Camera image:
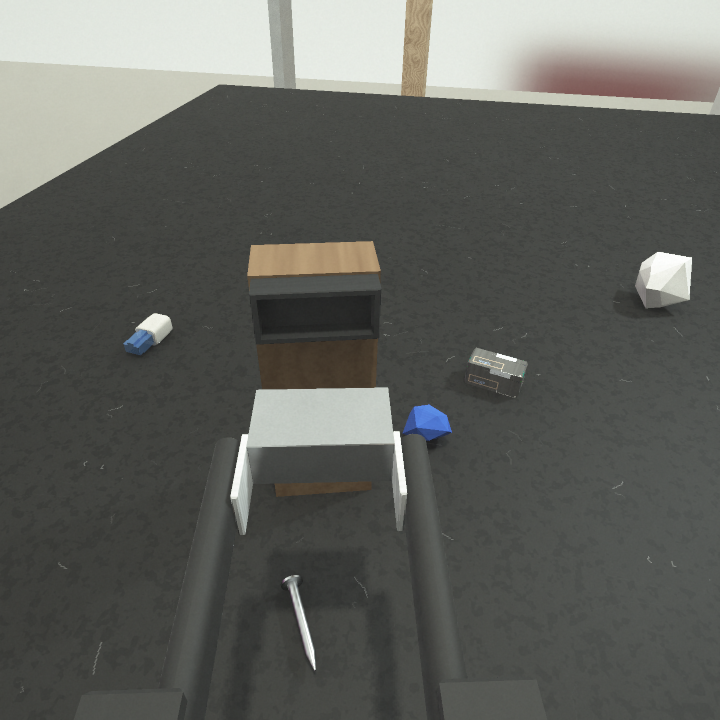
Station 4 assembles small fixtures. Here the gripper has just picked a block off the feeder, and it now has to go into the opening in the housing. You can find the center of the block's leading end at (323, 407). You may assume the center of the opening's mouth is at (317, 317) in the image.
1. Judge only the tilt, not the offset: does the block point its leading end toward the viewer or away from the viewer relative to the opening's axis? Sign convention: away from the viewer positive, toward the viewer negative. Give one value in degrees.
1
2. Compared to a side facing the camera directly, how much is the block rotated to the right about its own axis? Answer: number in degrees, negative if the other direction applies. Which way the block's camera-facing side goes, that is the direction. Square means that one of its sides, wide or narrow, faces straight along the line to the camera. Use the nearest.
-3
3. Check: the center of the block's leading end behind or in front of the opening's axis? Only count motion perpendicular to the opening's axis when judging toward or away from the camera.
Behind
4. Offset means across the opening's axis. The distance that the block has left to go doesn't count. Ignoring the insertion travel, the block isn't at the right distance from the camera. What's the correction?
Bring it closer to the camera.
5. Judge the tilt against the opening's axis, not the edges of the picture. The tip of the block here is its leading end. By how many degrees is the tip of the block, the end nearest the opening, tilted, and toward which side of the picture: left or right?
4° to the right
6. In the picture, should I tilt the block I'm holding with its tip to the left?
Yes
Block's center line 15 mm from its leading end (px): (322, 442)
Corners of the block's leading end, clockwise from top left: (256, 389), (388, 386), (386, 423), (261, 426)
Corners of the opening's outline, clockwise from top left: (256, 299), (374, 294), (373, 334), (261, 339)
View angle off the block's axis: 43°
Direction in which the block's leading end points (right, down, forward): [-0.03, -0.62, 0.79]
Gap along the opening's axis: 38.8 mm
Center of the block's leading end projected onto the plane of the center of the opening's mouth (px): (318, 333)
